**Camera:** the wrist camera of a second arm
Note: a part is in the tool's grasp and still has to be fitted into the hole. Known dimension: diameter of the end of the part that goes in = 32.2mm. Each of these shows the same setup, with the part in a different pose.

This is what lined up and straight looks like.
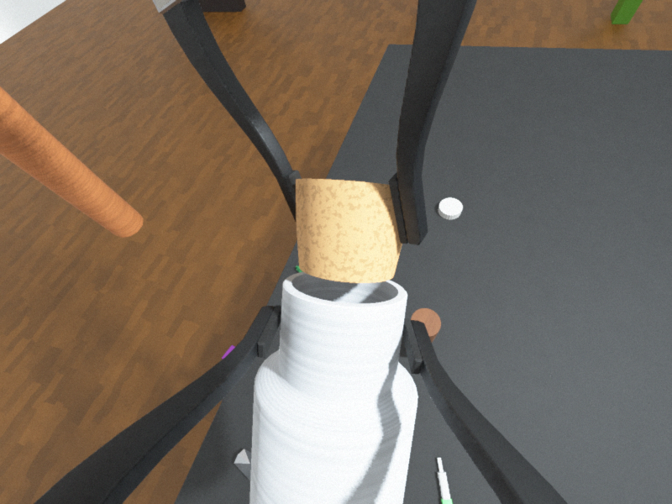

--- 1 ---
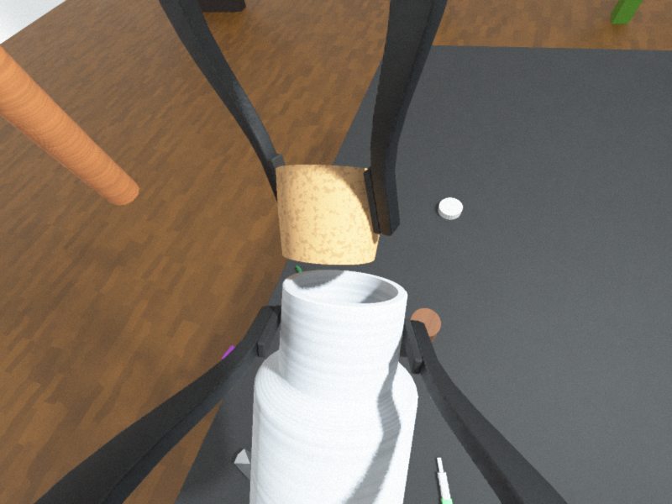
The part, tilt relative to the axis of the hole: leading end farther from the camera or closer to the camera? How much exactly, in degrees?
1.4 degrees closer
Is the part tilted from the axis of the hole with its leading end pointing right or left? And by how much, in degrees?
1.7 degrees right
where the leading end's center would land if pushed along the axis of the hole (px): x=326, y=280

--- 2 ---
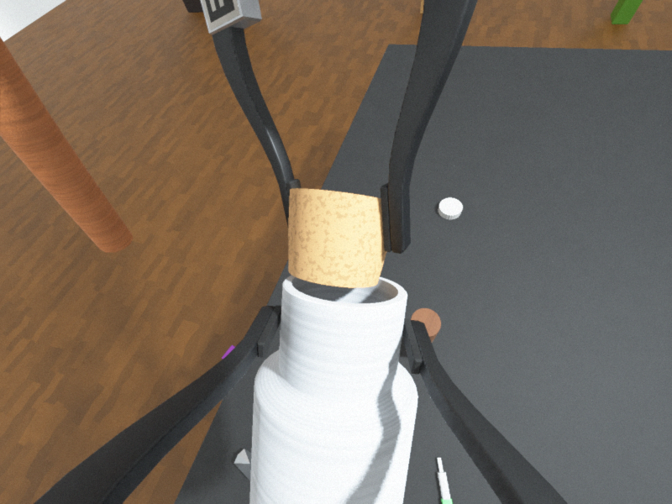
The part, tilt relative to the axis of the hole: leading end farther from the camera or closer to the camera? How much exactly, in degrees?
3.7 degrees closer
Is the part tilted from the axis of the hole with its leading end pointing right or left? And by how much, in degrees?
2.7 degrees left
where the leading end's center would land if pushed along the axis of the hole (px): x=333, y=279

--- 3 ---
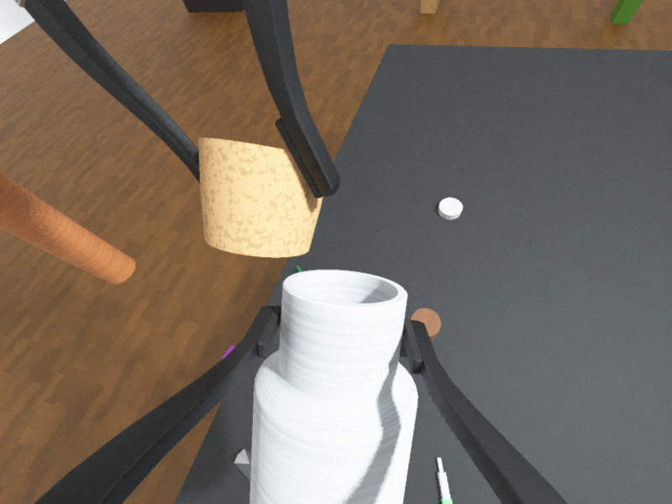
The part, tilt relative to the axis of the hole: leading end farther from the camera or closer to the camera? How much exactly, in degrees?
3.9 degrees farther
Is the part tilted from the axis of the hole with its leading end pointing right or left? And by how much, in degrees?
3.7 degrees left
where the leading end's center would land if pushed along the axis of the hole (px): x=258, y=281

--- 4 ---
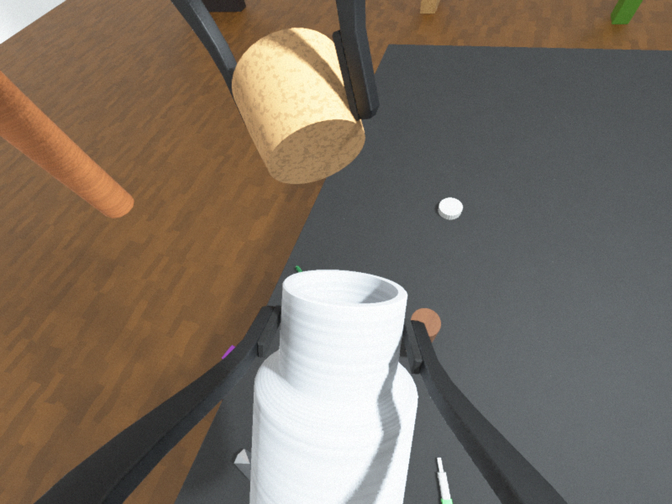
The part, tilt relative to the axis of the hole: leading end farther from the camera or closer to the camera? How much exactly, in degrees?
23.6 degrees closer
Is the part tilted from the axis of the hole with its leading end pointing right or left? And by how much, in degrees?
24.4 degrees right
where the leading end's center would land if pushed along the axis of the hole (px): x=308, y=282

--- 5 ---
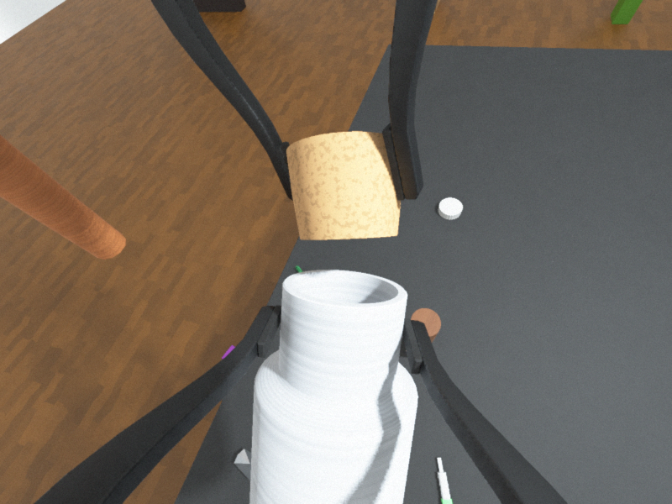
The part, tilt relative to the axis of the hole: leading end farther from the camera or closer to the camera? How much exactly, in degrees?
5.1 degrees closer
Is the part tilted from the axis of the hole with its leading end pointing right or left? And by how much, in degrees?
7.6 degrees right
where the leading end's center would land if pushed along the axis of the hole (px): x=344, y=284

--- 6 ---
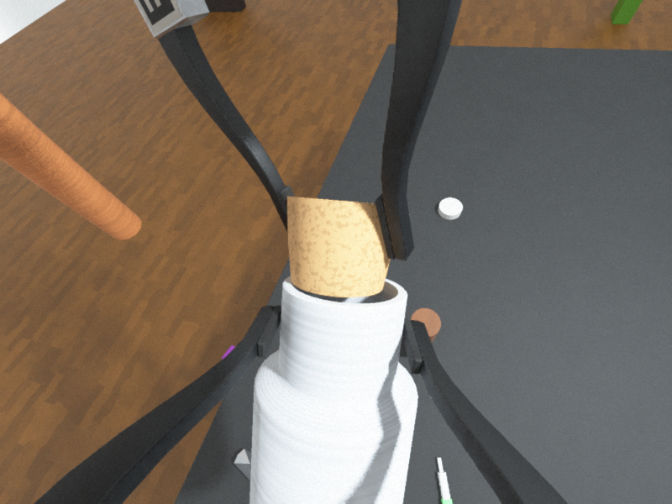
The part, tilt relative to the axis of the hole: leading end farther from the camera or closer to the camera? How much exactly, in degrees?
0.0 degrees
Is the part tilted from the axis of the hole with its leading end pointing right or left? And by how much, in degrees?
0.0 degrees
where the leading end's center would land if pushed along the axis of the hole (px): x=337, y=282

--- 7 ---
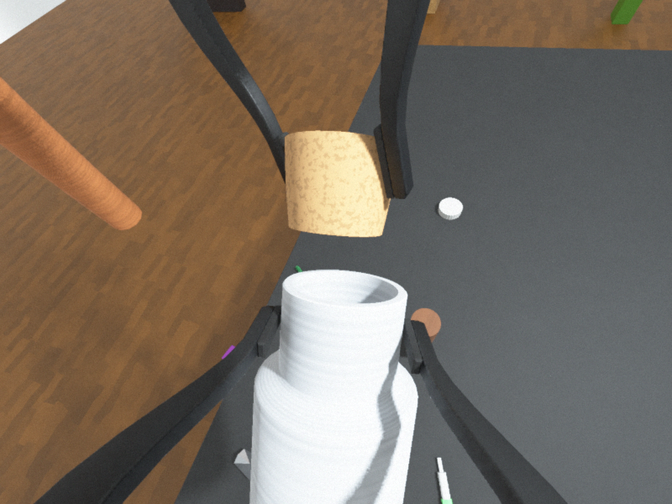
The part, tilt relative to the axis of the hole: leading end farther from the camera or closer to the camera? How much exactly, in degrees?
0.0 degrees
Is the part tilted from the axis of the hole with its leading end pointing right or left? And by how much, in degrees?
0.0 degrees
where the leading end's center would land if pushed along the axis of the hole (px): x=331, y=280
